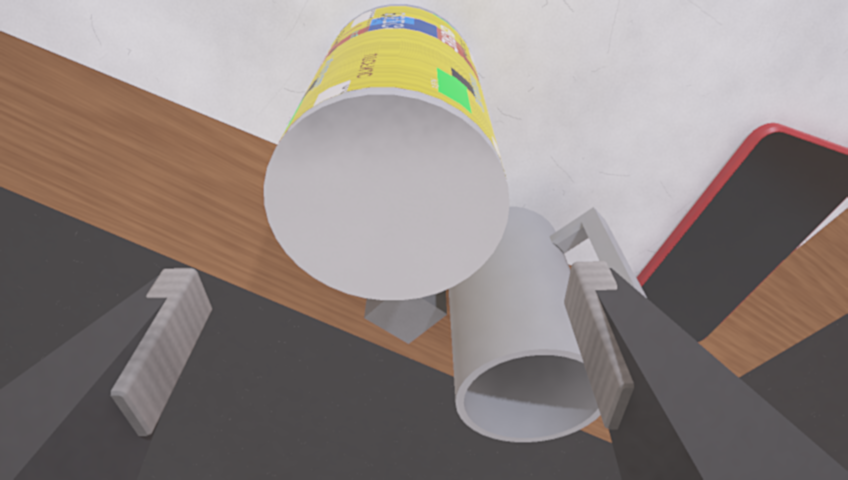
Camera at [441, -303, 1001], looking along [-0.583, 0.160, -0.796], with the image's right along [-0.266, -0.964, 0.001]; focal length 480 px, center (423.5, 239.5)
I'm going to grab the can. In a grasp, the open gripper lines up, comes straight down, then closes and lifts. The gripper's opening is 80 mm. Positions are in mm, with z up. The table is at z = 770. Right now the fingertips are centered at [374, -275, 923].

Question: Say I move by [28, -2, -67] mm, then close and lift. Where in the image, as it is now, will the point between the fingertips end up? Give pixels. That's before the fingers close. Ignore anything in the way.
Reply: [377, 64]

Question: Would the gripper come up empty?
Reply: Yes.

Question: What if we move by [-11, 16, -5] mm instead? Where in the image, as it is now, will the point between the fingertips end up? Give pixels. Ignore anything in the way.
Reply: [338, 317]

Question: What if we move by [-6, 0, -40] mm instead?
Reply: [400, 207]

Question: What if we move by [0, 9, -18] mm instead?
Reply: [356, 245]
